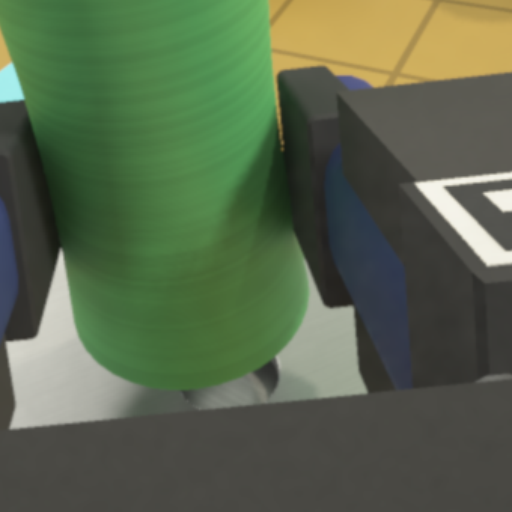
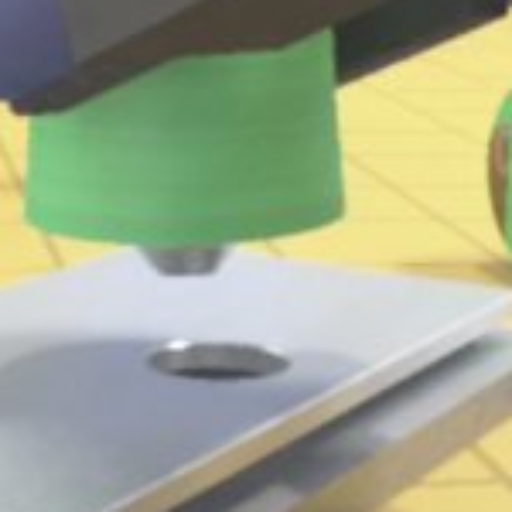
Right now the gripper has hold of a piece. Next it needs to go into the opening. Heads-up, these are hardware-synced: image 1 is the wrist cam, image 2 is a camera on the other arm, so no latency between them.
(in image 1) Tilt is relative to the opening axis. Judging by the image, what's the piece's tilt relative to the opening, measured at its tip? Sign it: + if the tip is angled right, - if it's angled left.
2.7°
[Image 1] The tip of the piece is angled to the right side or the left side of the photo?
It is angled to the right side.
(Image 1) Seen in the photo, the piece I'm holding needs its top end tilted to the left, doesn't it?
No
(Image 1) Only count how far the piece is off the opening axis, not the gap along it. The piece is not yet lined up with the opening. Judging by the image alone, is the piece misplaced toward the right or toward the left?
Toward the left
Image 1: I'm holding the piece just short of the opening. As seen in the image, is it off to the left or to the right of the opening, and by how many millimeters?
To the left, 4.3 mm
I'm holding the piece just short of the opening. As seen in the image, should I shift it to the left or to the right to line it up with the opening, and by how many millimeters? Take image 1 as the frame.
To the right, 4.3 mm
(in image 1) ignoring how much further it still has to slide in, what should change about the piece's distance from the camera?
make it closer
